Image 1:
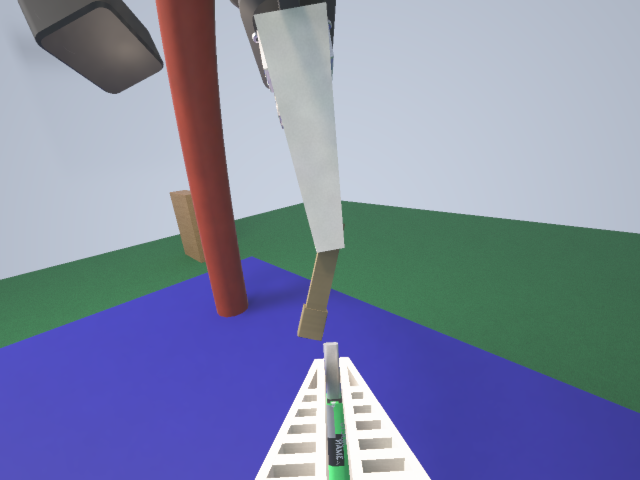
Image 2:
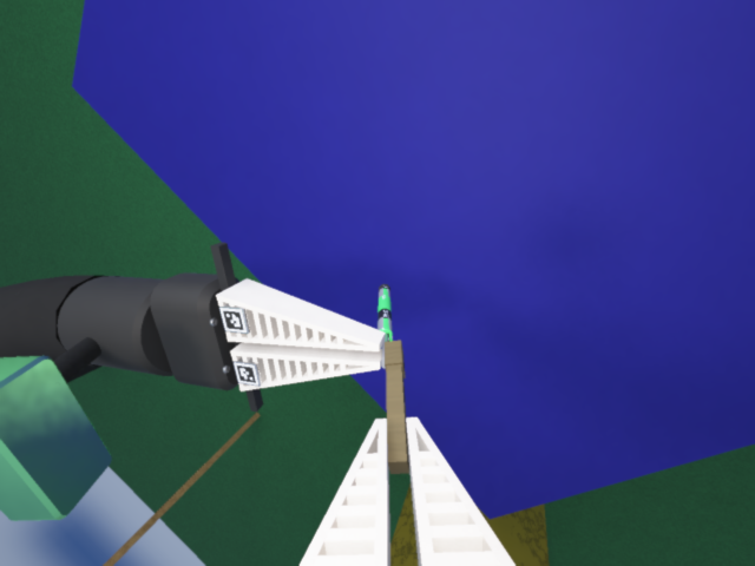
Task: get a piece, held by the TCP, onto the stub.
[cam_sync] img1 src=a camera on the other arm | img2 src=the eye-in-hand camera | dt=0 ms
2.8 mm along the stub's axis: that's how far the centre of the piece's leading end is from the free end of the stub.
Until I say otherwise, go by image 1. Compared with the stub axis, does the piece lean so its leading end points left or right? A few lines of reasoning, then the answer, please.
Leading end at (309, 336)
30 mm back along its center line: (321, 279)
If it were straight, that would be at (305, 277)
The difference has a component of 16.2 px right
At about 1.95 px/mm, that's 16.2 / 1.95 = 8.3 mm
Its rear end leans asin(8.3 / 30) = 16° that way, so its leading end points left
Answer: Left
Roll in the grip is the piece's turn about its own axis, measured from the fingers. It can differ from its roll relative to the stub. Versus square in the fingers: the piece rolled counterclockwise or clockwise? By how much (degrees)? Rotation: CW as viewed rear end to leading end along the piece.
5° counterclockwise
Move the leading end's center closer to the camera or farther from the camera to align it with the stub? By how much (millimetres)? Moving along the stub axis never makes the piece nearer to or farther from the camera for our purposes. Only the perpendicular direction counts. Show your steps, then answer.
Image 1: leading end at (309, 336), stub at (330, 343)
Image 2: leading end at (394, 348), stub at (385, 363)
Let g be the gap along the axis, d the offset away from image 1's camera, and s the offset to the right in image 1
s ≈ -10.5 mm
In image 1 it looks 4.4 mm out along the axis: 0.94 g + 0.33 d + 0.01 s = 4.4
In image 2 it looks 4.9 mm across the axis (right is positive): 1.0 d + 0.07 s = 4.9
Solving: g = 2.8 mm, d = 5.6 mm
Answer: 5.6 mm closer
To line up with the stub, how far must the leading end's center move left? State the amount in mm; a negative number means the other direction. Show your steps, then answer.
Leading end at (309, 336), stub at (330, 343)
Gap along the axis ≈ 2.8 mm
Pushed straight on, it lands at (309, 341)
Its miss has a component of 20.8 px left
Scale that way ≈ 1.98 px/mm
Offset = 20.8 / 1.98 = 10.5 mm
Answer: -10.5
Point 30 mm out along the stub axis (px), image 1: (326, 283)
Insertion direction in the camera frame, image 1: [0.07, 1.00, 0.00]
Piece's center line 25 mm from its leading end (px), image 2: (395, 389)
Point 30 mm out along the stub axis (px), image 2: (385, 400)
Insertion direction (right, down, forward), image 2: [0.02, -0.38, 0.93]
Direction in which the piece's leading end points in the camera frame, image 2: [0.01, -0.62, 0.79]
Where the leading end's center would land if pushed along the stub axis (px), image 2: (394, 345)
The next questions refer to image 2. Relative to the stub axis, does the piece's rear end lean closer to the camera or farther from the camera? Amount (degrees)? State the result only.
16° farther
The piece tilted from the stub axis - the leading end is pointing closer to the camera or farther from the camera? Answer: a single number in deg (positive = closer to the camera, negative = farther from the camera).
+16
